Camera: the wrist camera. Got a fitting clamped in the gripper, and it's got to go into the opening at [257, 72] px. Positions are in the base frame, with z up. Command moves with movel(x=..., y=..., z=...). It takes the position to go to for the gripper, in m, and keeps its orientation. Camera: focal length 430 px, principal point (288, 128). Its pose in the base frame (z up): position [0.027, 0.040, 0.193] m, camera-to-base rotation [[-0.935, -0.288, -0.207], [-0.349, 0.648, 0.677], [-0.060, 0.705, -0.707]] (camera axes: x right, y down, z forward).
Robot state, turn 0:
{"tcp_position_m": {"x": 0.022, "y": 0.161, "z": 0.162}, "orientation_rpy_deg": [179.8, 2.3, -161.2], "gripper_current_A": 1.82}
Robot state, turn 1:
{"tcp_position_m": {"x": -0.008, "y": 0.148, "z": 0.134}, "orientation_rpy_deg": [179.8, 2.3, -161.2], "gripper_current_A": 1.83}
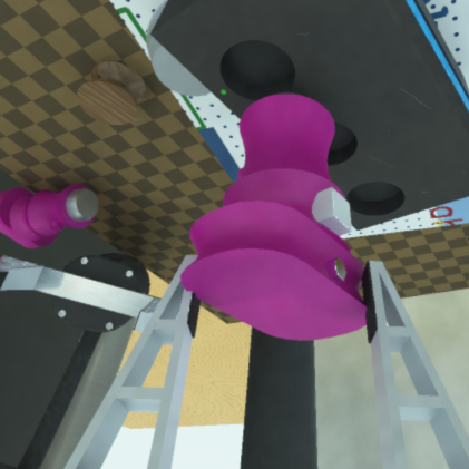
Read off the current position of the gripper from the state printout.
{"x": -0.008, "y": 0.148, "z": 0.134}

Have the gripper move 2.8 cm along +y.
movel(x=-0.008, y=0.176, z=0.134)
